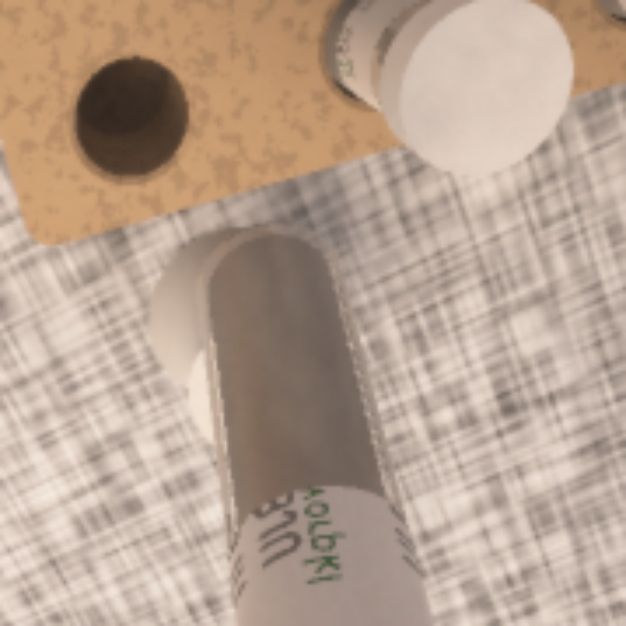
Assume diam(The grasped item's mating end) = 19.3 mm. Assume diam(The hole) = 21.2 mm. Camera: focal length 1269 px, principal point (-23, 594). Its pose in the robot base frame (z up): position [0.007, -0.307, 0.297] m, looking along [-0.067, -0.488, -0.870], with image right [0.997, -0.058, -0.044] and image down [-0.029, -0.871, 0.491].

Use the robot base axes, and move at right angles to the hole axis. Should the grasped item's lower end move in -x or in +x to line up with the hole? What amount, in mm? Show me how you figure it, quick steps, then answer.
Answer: Move right ≈ -14.4 mm, along [1.00, -0.06, 0.00]
Move down in the image ≈ -9.1 mm, along [-0.06, -1.00, 0.00]
x: -14.4 × 1.0 + -9.1 × -0.06 = -13.9 mm
Answer: 13.9 mm -x
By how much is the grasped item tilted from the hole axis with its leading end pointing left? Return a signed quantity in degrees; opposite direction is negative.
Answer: 0
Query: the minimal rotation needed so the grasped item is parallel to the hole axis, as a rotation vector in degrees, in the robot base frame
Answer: [-18, 1, 0]
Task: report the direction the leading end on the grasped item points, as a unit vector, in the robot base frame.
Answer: [0.03, 0.30, -0.95]
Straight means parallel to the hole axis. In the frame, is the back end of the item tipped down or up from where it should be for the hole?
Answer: down
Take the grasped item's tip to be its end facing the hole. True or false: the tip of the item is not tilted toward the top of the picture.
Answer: False
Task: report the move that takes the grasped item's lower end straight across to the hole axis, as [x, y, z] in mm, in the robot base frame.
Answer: [-13.8, 9.9, 0.0]
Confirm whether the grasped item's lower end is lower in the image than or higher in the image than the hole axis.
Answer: lower
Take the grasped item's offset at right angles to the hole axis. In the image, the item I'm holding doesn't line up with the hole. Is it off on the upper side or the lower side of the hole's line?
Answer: lower
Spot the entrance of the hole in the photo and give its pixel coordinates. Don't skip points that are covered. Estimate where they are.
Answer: (132, 119)
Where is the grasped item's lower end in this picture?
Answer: (267, 281)
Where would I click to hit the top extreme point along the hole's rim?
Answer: (135, 57)
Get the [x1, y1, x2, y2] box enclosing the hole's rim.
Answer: [75, 57, 189, 177]
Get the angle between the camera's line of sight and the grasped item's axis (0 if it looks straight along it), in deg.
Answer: 34
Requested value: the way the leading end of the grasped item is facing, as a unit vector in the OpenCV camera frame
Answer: [0.05, -0.73, 0.68]
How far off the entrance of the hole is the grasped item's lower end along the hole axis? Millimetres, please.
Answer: Can't tell exactly from nearly end-on: probably 72 to 98 mm. A side view would settle it.
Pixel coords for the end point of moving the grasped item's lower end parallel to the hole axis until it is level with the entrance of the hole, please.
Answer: (205, 170)
